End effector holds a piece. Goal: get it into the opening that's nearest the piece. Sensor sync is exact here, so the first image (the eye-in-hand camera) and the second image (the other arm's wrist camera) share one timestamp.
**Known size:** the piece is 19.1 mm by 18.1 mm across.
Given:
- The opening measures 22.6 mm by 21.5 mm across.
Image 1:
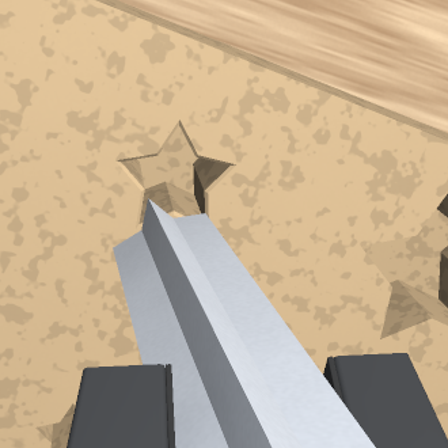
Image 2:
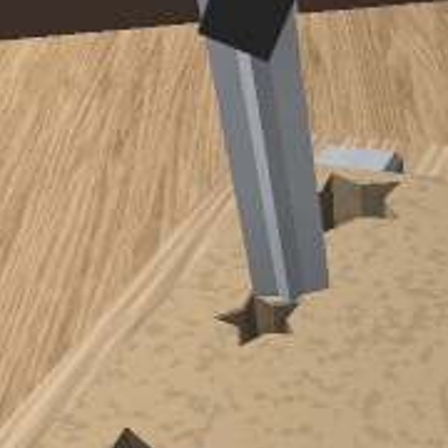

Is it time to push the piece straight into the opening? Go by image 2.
No. Swing the piece's rear end 3° right and 4° to the near side, pivoting on its leading end. Turn it 21° clockwise, as seen from its rear end. Move the piece 8.7 mm left and 4.3 mm to the far side. Then guide it straight in.
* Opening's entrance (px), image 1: (175, 181)
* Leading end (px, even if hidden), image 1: (164, 243)
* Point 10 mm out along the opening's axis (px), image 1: (180, 196)
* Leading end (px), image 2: (292, 286)
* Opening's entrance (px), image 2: (261, 316)
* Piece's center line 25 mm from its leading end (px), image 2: (278, 195)
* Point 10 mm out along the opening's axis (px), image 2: (257, 285)
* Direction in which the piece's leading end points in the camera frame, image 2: [0.15, 0.81, 0.56]
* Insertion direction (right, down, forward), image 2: [0.09, 0.78, 0.62]
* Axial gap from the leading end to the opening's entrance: 11.3 mm
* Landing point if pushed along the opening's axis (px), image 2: (295, 323)
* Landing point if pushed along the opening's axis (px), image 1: (159, 224)

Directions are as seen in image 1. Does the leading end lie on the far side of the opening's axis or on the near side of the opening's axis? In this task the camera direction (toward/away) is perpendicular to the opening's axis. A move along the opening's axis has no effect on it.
Far side

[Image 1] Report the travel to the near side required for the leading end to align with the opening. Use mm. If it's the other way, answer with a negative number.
+8.1
